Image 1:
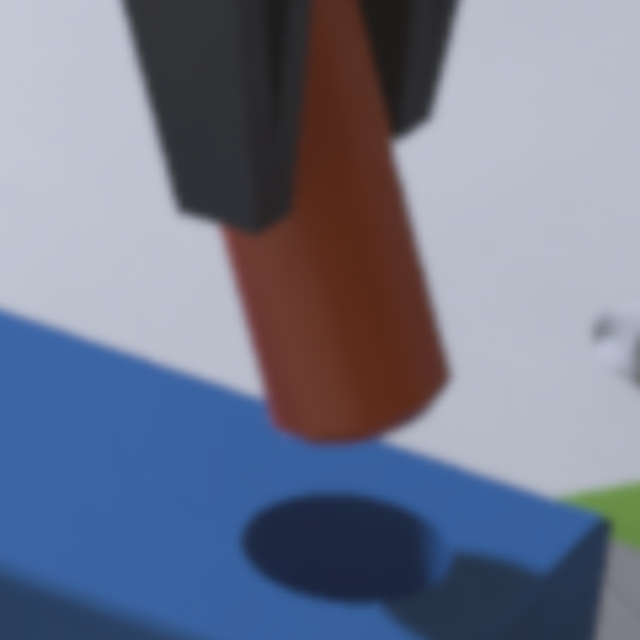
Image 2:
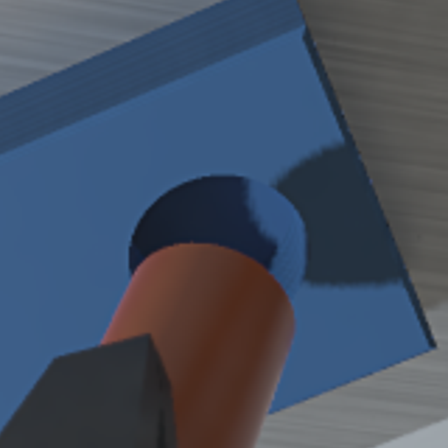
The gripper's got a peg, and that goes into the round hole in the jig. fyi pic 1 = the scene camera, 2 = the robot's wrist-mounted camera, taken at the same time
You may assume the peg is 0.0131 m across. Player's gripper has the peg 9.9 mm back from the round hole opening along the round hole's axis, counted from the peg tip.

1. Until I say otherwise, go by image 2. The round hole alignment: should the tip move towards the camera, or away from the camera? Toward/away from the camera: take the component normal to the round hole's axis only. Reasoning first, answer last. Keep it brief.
Image 2: tip at [216, 301], round hole at [219, 257]
Image 1: tip at [366, 415], round hole at [345, 547]
Let g be the gap along the axis, d the offset away from image 2's camera, and s the offset to the right in image 2
s ≈ -0.9 mm
In image 2 it looks 3.2 mm out along the axis: 0.48 g + 0.88 d + 0.01 s = 3.2
In image 1 it looks 9.4 mm out along the axis: 0.85 g - 0.42 d - 0.32 s = 9.4
Solving: g = 9.9 mm, d = -1.7 mm
Final answer: away
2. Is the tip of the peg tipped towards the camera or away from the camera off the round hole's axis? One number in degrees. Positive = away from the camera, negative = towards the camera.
-6
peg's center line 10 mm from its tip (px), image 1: [332, 286]
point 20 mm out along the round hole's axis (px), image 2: [244, 387]
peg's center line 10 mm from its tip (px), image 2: [181, 385]
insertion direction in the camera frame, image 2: [-0.09, -0.52, 0.85]
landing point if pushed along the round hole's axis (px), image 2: [205, 241]
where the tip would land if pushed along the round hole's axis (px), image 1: [351, 534]
